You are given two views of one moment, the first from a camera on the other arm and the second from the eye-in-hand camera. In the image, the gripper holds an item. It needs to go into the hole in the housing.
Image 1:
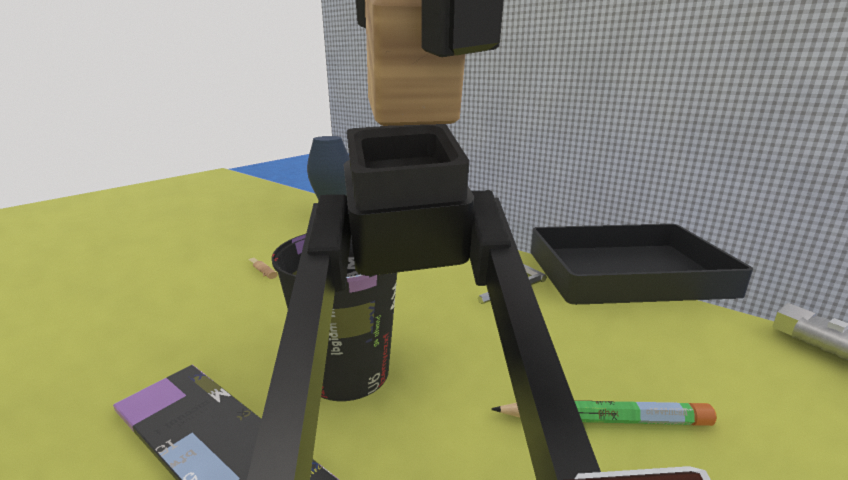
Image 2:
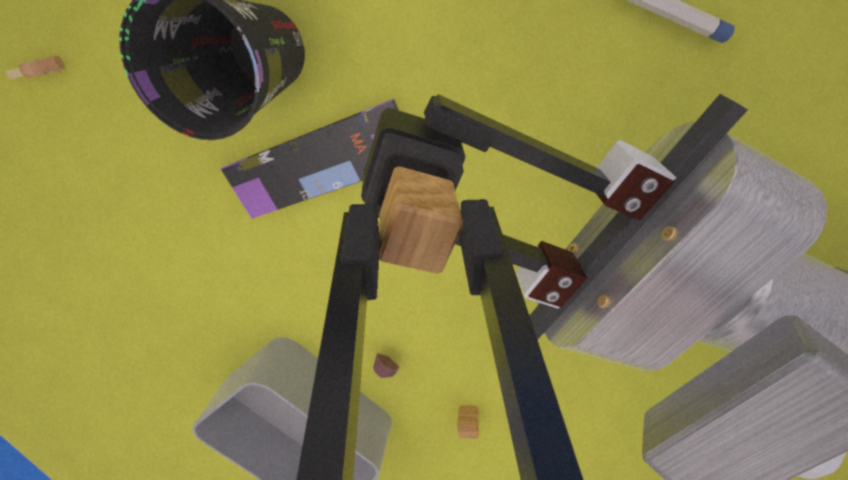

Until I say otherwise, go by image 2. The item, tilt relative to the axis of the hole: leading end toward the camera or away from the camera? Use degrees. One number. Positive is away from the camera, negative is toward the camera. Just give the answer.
2

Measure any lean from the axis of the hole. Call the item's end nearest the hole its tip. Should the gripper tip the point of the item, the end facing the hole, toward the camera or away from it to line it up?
Toward the camera

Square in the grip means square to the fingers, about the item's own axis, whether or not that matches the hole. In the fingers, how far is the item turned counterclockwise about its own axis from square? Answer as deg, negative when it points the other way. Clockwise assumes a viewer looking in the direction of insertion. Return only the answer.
-19

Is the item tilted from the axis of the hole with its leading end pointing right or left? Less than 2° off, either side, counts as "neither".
neither

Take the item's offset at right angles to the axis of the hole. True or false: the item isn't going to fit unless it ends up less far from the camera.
False

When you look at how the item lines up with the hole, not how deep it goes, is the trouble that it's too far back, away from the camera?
No
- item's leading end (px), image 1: [411, 112]
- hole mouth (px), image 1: [403, 144]
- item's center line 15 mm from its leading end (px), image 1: [413, 32]
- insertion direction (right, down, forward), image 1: [0.00, 0.82, 0.58]
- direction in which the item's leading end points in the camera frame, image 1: [-0.04, 0.82, 0.57]
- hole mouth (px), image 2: [412, 191]
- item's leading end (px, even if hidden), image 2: [415, 198]
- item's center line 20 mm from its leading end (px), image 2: [419, 240]
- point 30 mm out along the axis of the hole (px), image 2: [416, 256]
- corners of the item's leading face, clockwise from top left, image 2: [397, 168], [450, 182], [432, 226], [382, 214]
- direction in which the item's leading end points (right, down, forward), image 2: [-0.06, -0.56, 0.83]
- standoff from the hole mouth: 7.0 mm
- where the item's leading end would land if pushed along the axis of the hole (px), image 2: [414, 186]
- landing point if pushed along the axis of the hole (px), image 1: [412, 144]

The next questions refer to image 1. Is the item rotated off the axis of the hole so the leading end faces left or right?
left

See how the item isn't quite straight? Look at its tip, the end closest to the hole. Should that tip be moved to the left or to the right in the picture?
Right
